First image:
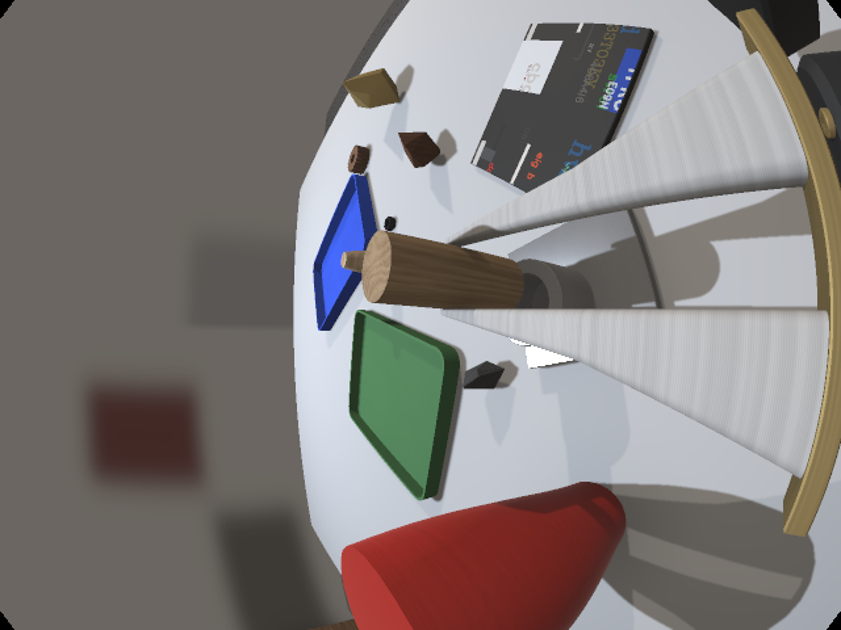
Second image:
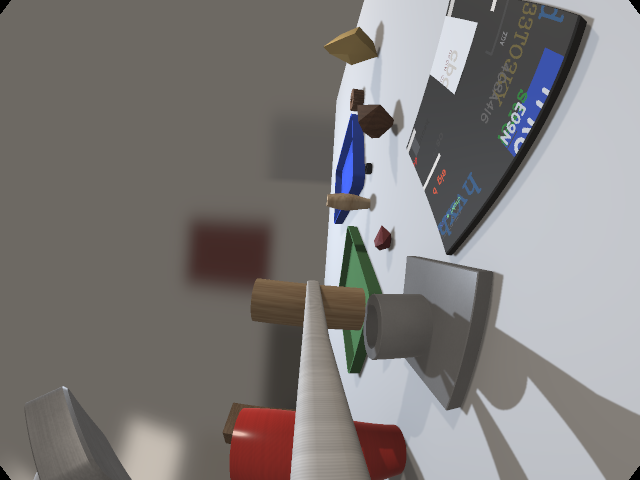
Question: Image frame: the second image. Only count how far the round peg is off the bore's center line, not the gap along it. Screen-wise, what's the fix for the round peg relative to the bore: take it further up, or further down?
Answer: Take it further down on the screen.
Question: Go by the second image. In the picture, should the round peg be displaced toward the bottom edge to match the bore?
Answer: Yes
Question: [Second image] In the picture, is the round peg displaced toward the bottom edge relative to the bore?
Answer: No
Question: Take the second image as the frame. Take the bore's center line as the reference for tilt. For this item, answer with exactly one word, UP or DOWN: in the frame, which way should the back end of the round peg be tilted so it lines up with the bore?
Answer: DOWN
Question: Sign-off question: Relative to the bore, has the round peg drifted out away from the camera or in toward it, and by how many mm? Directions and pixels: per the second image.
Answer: Out away from the camera, 2.5 mm
